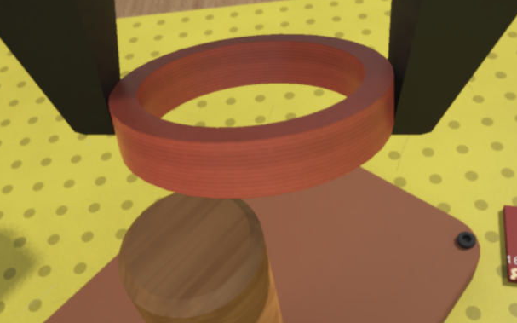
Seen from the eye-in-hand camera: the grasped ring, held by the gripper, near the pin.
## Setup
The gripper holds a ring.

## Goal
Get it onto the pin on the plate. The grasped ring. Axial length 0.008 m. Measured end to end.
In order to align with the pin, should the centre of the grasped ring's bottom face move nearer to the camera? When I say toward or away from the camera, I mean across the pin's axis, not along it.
yes
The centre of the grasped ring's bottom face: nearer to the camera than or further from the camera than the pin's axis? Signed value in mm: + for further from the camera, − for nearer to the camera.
2.4
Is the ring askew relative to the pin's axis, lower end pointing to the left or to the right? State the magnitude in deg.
left, 6 degrees
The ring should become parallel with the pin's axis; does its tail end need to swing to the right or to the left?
left
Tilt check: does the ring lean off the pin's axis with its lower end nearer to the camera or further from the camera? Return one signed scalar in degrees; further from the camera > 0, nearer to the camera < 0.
-20
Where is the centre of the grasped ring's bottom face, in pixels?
[256, 124]
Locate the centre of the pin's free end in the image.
[188, 240]
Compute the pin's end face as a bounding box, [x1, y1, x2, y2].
[126, 190, 249, 299]
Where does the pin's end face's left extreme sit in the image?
[126, 259]
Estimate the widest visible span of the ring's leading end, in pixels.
273 px
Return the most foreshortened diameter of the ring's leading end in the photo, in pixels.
121 px
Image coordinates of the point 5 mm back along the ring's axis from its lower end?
[252, 93]
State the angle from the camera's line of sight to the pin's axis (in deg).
35 degrees
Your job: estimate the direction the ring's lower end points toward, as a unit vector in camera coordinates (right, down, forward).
[0.09, 0.89, 0.44]
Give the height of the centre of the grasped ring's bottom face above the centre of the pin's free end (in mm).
19.5 mm
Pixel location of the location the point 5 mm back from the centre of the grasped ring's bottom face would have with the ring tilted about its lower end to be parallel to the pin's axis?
[251, 100]
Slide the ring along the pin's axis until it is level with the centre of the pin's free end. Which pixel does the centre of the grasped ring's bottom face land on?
[270, 202]
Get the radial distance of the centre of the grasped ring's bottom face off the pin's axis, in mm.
15.3 mm
